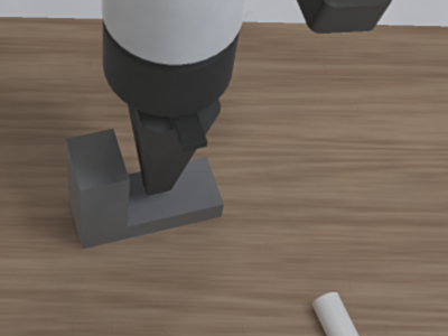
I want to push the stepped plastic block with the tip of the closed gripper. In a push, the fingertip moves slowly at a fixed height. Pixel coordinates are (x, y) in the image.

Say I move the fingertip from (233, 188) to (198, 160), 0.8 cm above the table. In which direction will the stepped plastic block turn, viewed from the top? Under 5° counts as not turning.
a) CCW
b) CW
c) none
a
